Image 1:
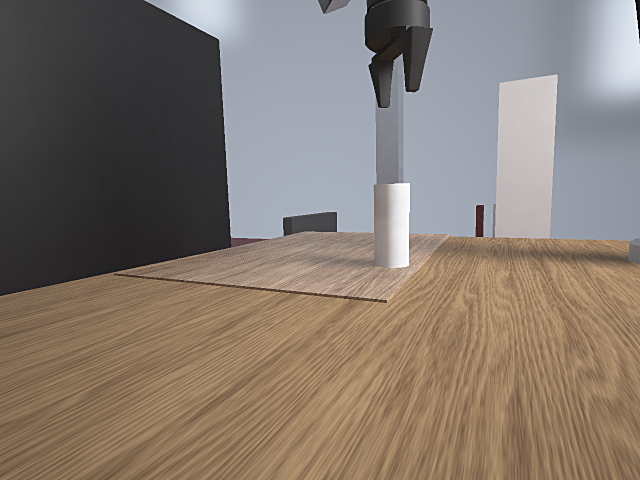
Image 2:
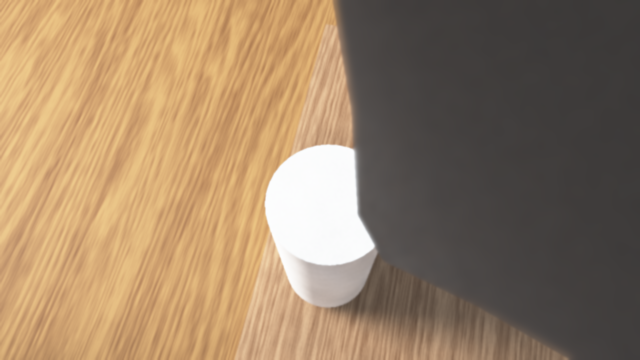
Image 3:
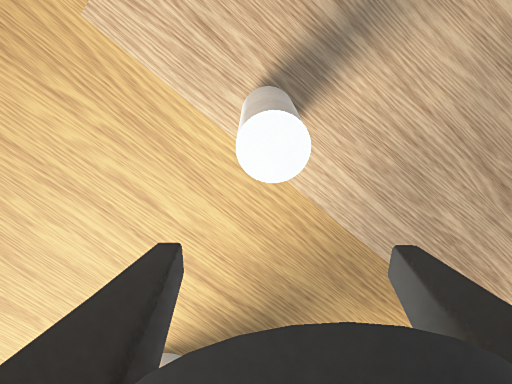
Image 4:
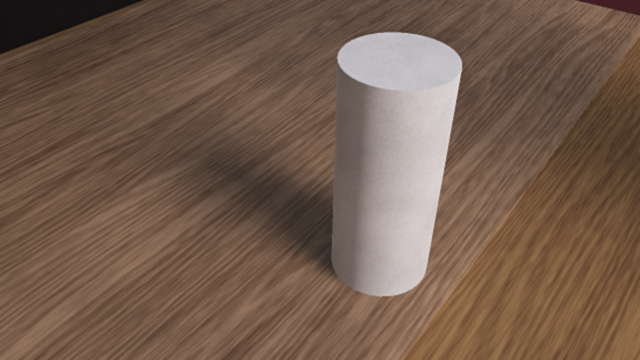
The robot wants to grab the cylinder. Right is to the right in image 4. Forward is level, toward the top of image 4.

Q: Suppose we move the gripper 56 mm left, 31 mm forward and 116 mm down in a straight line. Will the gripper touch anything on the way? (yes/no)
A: no
